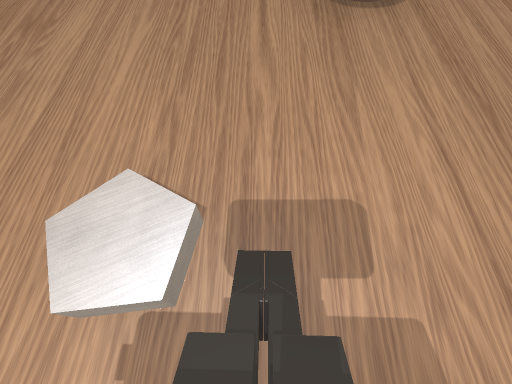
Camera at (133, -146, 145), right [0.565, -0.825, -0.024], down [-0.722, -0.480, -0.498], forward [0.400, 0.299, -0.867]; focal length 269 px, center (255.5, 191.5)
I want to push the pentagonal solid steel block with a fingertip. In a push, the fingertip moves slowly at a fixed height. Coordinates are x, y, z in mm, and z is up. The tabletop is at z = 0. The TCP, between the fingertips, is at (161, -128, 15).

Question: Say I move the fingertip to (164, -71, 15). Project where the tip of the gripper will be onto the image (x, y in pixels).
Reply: (180, 204)

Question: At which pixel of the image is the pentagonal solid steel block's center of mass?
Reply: (127, 242)

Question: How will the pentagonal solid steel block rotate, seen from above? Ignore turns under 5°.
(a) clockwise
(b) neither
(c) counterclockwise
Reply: c

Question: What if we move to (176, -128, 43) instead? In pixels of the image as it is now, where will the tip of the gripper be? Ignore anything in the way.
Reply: (284, 220)

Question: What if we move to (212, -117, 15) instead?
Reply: (297, 181)

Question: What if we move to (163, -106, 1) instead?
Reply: (233, 249)
